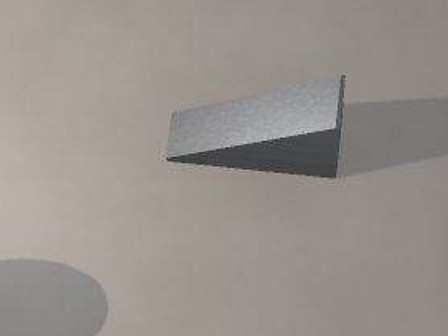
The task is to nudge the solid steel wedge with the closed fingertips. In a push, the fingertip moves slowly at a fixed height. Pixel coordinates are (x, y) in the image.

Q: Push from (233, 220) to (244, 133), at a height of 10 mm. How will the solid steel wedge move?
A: It slides, and turns clockwise by about 35° (seen from above).
